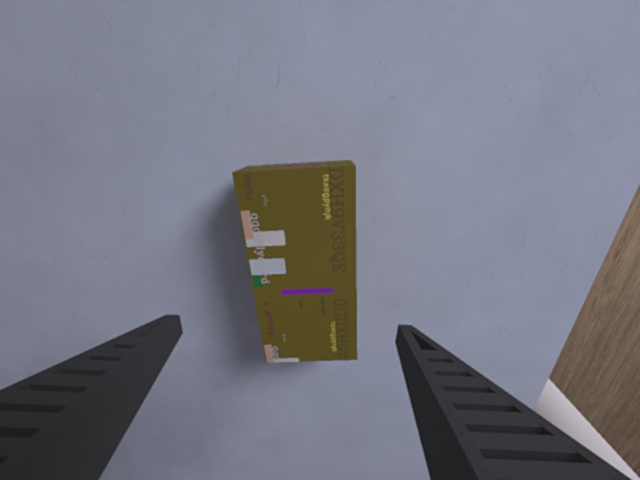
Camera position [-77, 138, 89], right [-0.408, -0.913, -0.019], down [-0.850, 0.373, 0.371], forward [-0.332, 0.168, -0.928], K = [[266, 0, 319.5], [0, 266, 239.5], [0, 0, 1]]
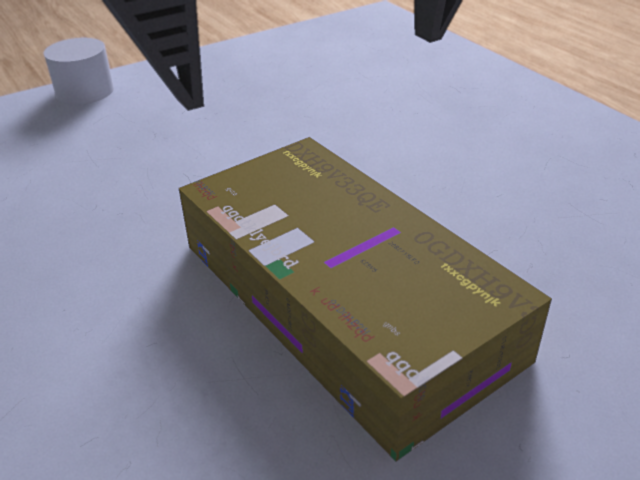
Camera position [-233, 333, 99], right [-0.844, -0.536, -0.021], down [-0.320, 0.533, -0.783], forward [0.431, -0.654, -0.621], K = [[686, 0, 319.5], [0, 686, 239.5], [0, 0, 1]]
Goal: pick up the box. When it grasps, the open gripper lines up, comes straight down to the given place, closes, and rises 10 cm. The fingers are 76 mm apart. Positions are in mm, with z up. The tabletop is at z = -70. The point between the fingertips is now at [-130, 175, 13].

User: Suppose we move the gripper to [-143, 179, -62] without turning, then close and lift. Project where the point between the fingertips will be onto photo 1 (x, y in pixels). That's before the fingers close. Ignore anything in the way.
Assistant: [307, 264]

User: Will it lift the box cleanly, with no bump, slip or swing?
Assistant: Yes.

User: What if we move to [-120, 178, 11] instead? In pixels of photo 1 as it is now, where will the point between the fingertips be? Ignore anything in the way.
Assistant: [268, 306]

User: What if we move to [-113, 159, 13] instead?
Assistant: [308, 272]

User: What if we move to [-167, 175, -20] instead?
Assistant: [328, 337]

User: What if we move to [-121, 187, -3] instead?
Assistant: [257, 293]
